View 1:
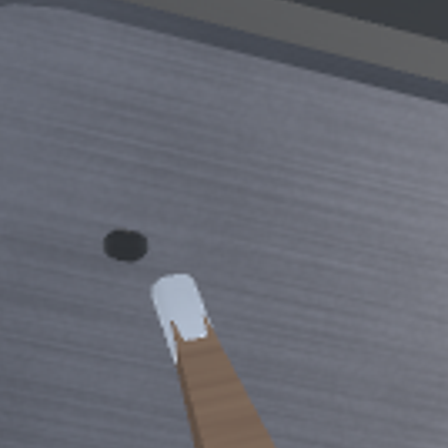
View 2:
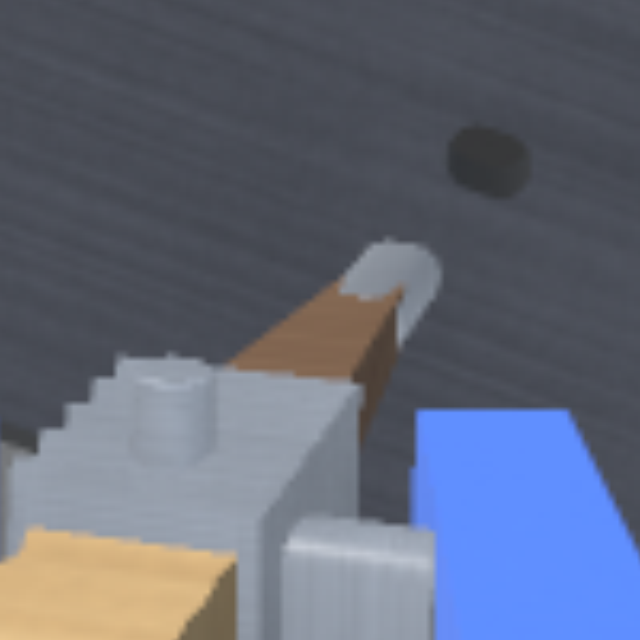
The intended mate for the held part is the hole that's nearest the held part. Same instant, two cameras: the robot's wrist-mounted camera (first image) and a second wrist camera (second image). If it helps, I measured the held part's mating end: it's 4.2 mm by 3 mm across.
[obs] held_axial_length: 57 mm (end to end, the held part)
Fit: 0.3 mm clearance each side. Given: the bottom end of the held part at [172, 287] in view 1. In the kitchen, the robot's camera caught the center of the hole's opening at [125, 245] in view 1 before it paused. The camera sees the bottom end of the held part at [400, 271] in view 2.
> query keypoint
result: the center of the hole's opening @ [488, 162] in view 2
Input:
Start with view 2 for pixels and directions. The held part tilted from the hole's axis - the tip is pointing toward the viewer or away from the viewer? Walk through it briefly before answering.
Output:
Tip at [400, 271]
30 mm back along its center line: [234, 490]
If it were straight, that would be at [363, 541]
The difference has a component of 28.4 px toward the viewer
At about 25.19 px/mm, that's 28.4 / 25.19 = 1.1 mm
Its back end leans asin(1.1 / 30) = 2° that way, so its tip points away from the viewer
So: away

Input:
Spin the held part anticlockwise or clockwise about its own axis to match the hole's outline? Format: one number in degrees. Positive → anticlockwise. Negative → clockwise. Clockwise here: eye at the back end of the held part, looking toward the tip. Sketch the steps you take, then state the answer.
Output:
Across its tip, its midline runs from [360, 267] to [441, 275]
Matched to the hole, that would run from [362, 254] to [439, 288]
So it's rolled about 18° anticlockwise
So: -18

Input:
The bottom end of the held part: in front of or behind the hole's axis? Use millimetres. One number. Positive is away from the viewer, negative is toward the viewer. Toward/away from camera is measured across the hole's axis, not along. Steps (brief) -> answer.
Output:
View 2: tip at [400, 271], hole at [488, 162]
View 1: tip at [172, 287], hole at [125, 245]
Let g be the gap along the axis, d the offset away from view 2's camera, and s the offset to the right in view 2
s ≈ -4.0 mm
In view 2 it looks 5.6 mm out along the axis: 0.29 g + 0.95 d + 0.05 s = 5.6
In view 1 it looks 4.1 mm out along the axis: 0.55 g - 0.83 d - 0.07 s = 4.1
Solving: g = 11.1 mm, d = 2.7 mm
So: 2.7

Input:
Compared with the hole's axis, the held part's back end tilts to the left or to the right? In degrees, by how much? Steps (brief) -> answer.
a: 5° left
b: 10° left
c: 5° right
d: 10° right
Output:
Tip at [400, 271]
30 mm back along its center line: [234, 490]
If it were straight, that would be at [363, 541]
The difference has a component of 133.7 px to the left
At about 26.28 px/mm, that's 133.7 / 26.28 = 5.1 mm
Its back end leans asin(5.1 / 30) = 10° that way, so its tip points to the right
So: b

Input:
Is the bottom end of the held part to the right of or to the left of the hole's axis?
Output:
left

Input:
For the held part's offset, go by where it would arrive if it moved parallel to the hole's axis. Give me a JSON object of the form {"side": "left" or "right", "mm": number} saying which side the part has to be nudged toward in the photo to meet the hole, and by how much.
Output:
{"side": "right", "mm": 4.0}

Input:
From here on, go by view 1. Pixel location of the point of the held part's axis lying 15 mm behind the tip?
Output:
[212, 396]

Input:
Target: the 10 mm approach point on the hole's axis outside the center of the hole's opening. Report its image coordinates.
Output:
[128, 305]

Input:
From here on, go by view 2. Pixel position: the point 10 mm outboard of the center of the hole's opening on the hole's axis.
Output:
[486, 221]

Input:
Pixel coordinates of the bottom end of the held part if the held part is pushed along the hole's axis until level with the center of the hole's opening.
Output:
[410, 201]

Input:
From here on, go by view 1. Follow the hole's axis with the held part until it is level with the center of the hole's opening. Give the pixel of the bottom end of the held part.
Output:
[166, 222]

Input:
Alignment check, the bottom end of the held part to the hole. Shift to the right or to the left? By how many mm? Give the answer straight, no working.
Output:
left, 4.3 mm

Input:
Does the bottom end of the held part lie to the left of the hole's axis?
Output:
no

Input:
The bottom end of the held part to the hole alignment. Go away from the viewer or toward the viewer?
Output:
away
